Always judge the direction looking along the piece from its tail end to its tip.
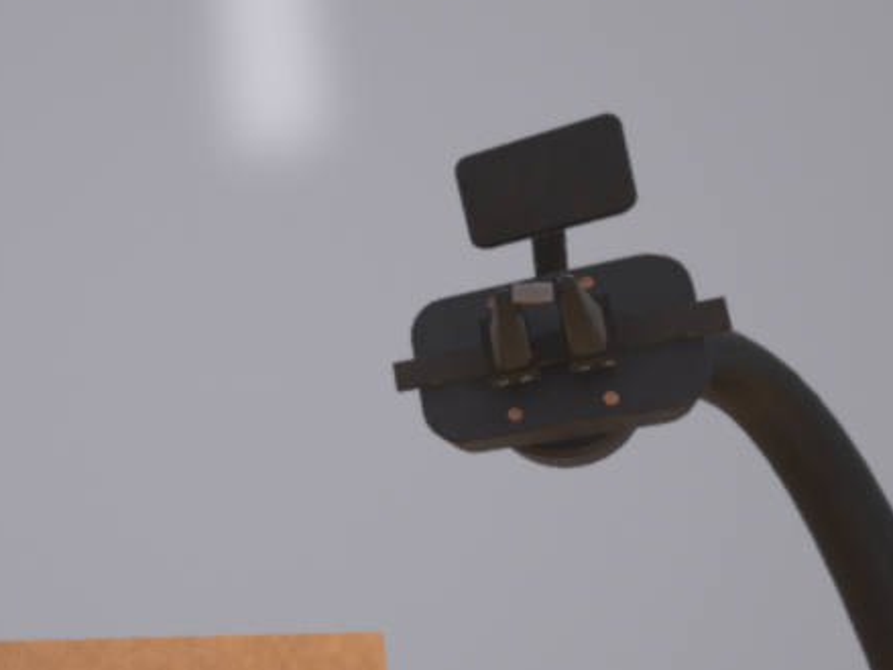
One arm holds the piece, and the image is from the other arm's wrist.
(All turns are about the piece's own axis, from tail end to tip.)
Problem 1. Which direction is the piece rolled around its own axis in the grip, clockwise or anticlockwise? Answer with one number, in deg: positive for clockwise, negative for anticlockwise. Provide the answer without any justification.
-11
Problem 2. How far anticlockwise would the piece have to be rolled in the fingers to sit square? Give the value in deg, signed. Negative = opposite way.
-11
